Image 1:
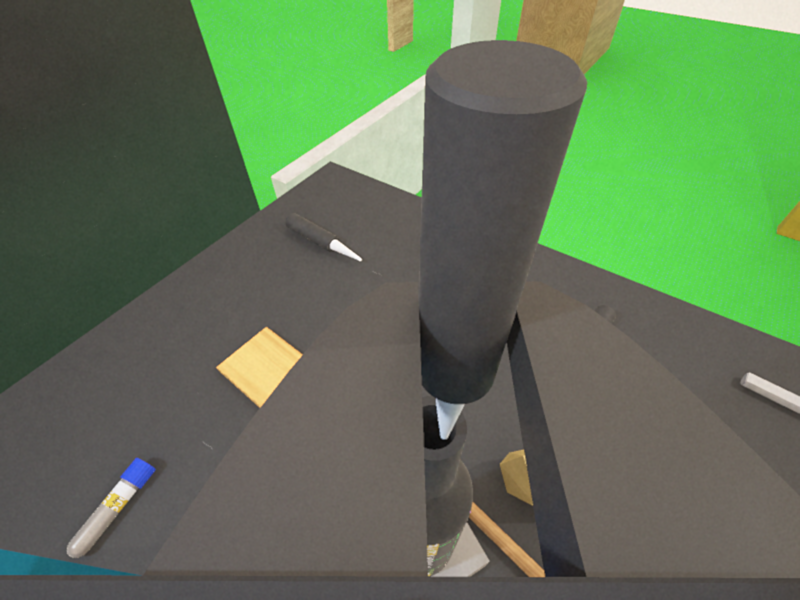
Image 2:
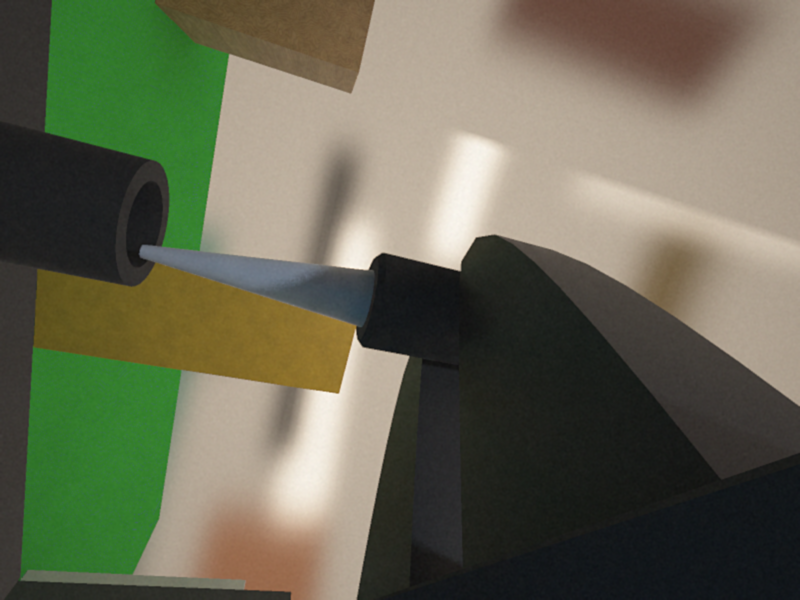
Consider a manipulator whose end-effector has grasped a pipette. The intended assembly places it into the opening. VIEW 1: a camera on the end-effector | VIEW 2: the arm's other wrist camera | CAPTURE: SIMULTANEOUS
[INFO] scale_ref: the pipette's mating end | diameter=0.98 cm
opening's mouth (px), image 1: x=433, y=426
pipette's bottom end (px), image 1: x=444, y=435
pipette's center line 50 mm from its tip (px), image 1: x=462, y=327
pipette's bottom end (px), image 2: x=142, y=251
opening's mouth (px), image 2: x=145, y=224
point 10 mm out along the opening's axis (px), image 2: x=216, y=240
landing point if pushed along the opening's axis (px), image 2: x=141, y=250
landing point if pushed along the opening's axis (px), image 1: x=444, y=435
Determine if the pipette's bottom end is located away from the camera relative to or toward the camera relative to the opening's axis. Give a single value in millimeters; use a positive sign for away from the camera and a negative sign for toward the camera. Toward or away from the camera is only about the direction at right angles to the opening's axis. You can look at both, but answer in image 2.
0
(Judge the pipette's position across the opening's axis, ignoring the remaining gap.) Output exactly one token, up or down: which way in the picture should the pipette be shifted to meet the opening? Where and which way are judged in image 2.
up
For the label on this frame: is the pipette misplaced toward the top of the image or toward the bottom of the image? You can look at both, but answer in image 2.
Bottom
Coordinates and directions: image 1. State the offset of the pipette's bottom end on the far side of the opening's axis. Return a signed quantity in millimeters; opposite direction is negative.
-2
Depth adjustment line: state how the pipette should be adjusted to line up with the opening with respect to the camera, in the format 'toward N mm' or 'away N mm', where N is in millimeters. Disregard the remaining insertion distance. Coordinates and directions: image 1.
away 2 mm
